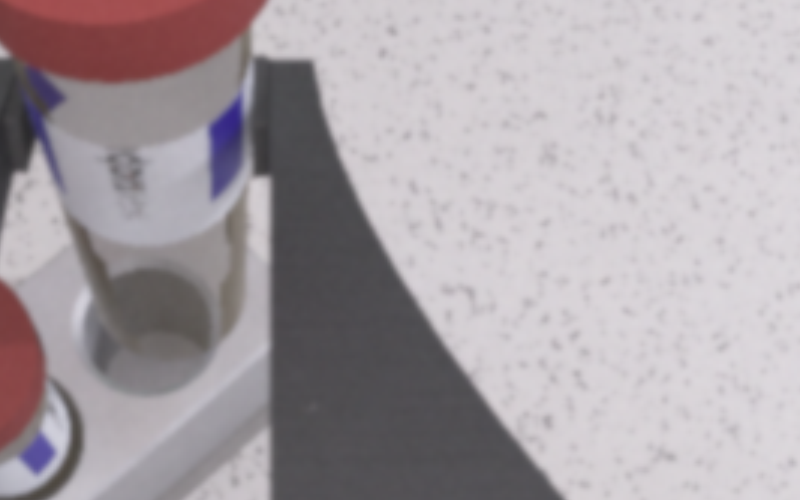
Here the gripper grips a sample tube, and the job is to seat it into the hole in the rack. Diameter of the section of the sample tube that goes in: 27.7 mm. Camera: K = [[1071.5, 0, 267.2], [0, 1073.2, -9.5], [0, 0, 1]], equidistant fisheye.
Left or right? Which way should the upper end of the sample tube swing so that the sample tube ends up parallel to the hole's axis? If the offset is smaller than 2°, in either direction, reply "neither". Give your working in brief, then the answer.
Tip at (170,290)
50 mm back along its center line: (150,165)
If it were straight, that would be at (150,165)
The difference has a component of 0.0 px right
At about 7.11 px/mm, that's 0.0 / 7.11 = 0.0 mm
Its upper end leans asin(0.0 / 50) = 0° that way
Answer: neither
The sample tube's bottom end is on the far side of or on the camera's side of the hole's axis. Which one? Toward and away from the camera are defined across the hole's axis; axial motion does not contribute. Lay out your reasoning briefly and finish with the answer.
Tip at (170,290), hole at (146,325)
Gap along the axis ≈ 40.5 mm
Pushed straight in, it lands at (180,355)
Its miss has a component of 35.7 px towards the camera
Scale that way ≈ 4.33 px/mm
Offset = 35.7 / 4.33 = 8.2 mm
Answer: camera's side
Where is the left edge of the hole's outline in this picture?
(81,336)
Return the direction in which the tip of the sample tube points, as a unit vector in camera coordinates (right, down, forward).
[-0.03, 0.59, 0.80]
